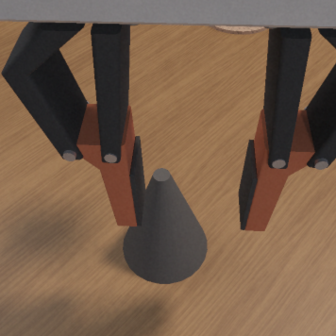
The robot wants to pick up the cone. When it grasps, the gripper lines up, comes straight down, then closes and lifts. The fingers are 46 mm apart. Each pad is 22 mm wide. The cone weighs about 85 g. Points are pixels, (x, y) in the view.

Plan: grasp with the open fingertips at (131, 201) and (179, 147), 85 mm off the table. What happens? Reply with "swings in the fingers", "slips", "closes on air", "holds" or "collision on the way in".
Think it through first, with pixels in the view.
Way in: clear.
Between the pads: nothing. They close 5 mm short of it.
Answer: closes on air
